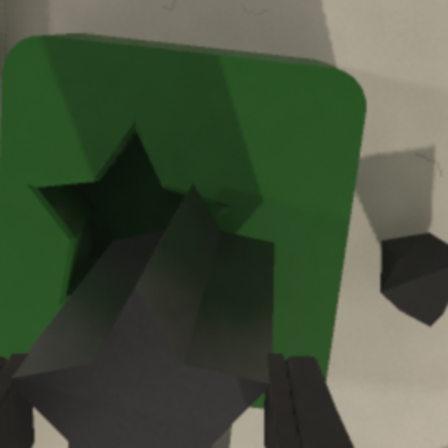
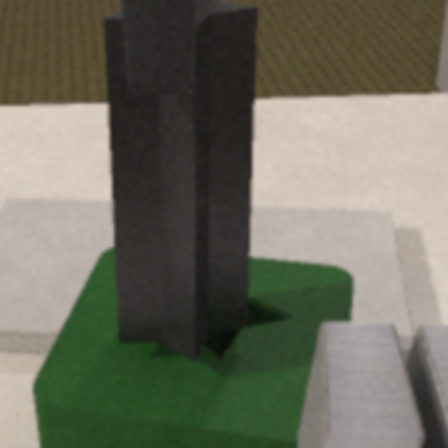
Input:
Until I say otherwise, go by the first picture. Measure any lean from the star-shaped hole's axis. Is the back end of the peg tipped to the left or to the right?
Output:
left
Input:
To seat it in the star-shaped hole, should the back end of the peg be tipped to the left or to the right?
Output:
right
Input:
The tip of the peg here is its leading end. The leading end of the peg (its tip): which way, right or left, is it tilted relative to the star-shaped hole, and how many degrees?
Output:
Right, 3°
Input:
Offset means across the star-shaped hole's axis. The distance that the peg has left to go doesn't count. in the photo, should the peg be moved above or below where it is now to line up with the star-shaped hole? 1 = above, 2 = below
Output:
1
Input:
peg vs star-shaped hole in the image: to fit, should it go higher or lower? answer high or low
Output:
high
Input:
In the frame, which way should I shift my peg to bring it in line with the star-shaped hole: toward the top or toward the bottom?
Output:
top
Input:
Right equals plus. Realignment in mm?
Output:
-13.5 mm
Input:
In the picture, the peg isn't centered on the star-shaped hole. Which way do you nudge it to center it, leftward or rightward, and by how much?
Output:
Leftward, 13.5 mm
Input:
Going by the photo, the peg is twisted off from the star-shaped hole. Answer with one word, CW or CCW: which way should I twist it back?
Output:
CW
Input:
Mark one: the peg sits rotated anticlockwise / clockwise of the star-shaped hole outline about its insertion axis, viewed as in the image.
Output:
anticlockwise
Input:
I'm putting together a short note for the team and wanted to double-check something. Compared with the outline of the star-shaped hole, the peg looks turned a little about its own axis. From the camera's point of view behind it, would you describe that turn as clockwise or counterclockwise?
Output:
Counterclockwise
